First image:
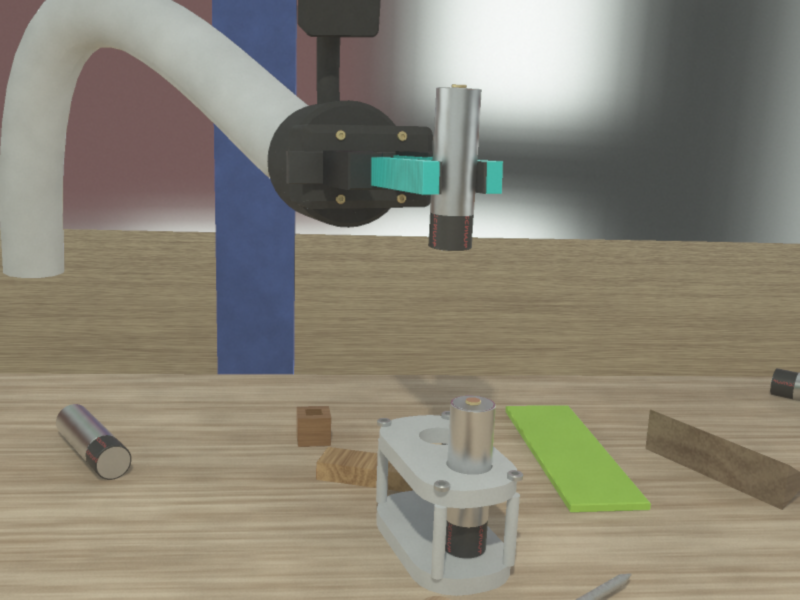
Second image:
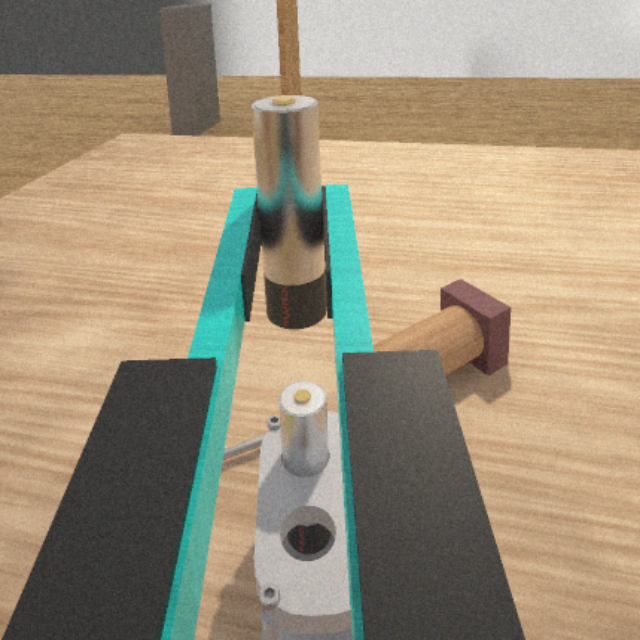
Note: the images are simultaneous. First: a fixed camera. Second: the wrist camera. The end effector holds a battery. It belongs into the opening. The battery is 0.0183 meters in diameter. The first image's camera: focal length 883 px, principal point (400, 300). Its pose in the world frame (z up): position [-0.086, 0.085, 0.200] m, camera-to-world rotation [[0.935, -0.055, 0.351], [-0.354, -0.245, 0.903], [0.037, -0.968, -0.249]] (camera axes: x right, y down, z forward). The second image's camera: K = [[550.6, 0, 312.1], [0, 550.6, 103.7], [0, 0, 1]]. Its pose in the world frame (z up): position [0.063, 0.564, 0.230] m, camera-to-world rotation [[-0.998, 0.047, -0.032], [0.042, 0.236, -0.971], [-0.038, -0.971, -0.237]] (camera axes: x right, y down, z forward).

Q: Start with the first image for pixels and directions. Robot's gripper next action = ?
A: It's lined up and straight, so slide it straight in.
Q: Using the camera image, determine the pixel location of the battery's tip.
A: (449, 247)
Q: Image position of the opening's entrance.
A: (440, 436)
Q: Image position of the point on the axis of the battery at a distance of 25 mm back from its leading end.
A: (453, 187)
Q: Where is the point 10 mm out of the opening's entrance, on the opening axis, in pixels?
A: (441, 414)
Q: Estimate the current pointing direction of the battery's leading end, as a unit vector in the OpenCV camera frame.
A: [-0.04, 0.97, 0.24]
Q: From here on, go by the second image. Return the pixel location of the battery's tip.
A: (296, 311)
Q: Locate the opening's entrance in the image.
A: (308, 532)
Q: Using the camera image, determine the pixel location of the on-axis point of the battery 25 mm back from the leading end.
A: (292, 235)
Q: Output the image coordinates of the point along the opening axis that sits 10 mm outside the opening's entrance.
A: (306, 508)
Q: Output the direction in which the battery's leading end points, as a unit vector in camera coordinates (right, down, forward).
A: [0.05, 0.97, 0.24]
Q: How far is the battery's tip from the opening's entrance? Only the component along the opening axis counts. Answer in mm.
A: 84.8 mm
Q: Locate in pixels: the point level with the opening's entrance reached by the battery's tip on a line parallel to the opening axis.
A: (308, 532)
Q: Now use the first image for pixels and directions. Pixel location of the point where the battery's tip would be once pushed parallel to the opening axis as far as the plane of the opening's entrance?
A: (440, 436)
